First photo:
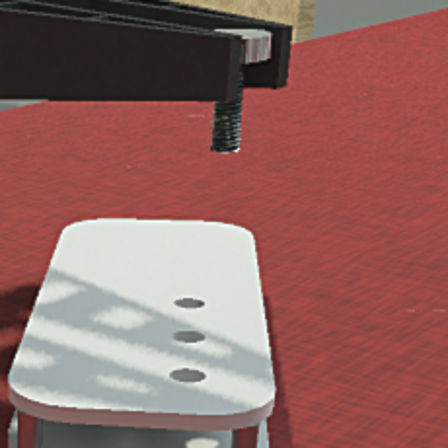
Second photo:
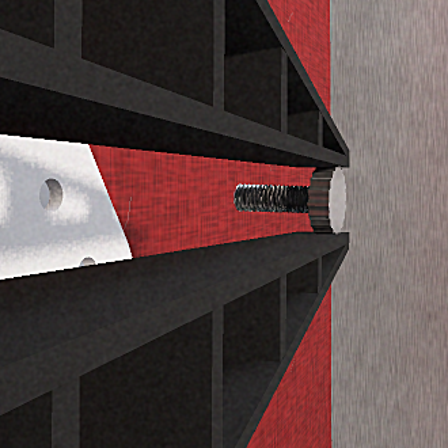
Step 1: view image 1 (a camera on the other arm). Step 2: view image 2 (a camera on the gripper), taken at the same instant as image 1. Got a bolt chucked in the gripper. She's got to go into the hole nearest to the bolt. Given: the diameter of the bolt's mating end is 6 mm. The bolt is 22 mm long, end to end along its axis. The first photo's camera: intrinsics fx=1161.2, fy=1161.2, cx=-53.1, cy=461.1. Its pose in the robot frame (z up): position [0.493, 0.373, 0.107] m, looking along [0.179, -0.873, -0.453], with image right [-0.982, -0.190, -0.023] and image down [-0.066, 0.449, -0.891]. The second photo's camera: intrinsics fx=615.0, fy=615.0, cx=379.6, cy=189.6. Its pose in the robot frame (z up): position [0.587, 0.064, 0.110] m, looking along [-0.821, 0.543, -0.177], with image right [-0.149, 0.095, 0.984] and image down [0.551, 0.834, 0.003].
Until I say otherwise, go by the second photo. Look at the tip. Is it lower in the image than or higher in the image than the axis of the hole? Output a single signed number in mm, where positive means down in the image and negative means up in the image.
0
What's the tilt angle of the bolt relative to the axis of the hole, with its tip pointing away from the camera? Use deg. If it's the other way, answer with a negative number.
0
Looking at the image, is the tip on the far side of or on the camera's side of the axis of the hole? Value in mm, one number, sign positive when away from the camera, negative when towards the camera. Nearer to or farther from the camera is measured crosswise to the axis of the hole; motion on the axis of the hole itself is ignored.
5
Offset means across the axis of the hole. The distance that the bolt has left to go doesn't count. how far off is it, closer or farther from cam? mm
farther, 5 mm
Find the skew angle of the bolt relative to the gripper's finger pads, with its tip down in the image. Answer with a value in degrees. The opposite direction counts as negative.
-1
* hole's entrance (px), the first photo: [188, 336]
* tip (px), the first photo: [224, 150]
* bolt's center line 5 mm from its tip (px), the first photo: [226, 124]
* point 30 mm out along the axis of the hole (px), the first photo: [198, 199]
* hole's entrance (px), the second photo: [51, 195]
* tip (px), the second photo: [238, 197]
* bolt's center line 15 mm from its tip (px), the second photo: [306, 199]
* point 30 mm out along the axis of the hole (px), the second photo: [179, 195]
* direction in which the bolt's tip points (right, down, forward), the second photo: [-0.98, -0.02, 0.18]
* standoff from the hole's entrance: 41 mm
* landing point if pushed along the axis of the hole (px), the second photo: [68, 196]
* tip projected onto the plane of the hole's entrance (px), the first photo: [208, 342]
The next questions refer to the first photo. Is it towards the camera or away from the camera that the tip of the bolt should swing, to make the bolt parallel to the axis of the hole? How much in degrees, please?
towards, 1 degree
